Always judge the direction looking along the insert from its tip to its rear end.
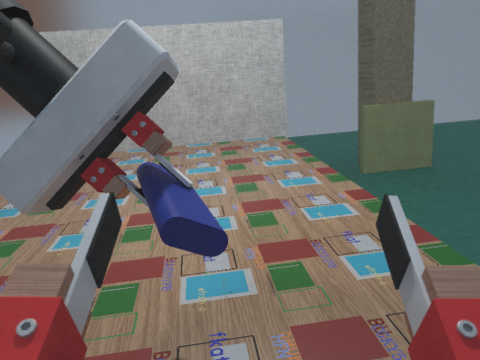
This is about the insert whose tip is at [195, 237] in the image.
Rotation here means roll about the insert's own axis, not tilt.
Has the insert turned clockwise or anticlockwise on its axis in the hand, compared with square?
anticlockwise
